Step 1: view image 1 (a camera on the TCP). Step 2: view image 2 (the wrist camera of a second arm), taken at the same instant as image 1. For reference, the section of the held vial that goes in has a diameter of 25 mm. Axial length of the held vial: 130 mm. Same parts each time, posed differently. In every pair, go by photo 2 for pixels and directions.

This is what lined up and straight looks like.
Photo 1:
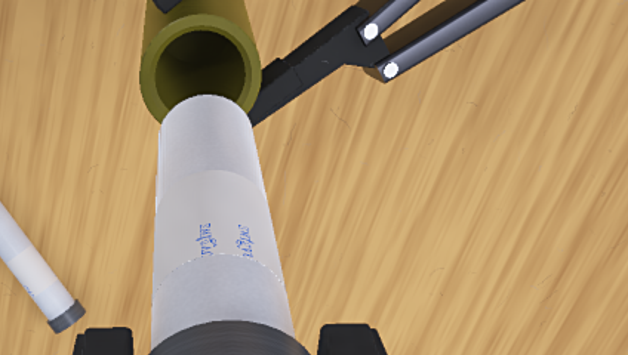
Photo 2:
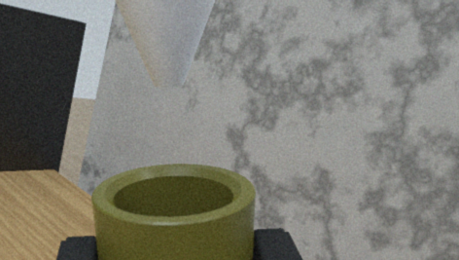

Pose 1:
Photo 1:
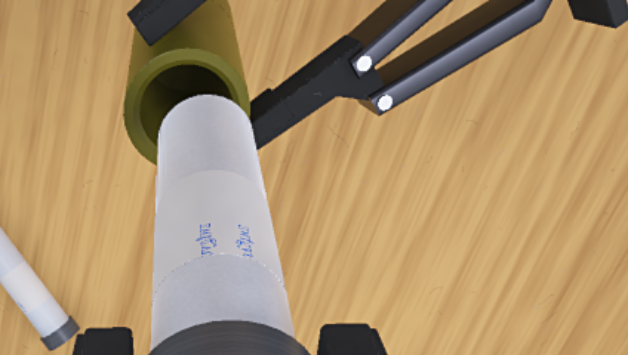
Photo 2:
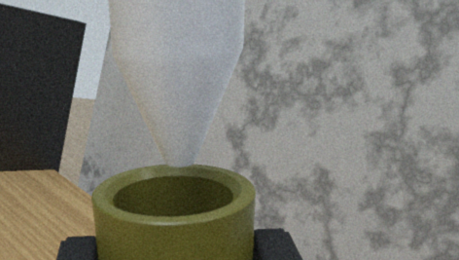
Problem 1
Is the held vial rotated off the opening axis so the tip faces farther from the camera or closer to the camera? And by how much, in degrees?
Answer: 0°
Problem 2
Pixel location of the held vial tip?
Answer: (180, 162)
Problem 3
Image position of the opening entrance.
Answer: (172, 188)
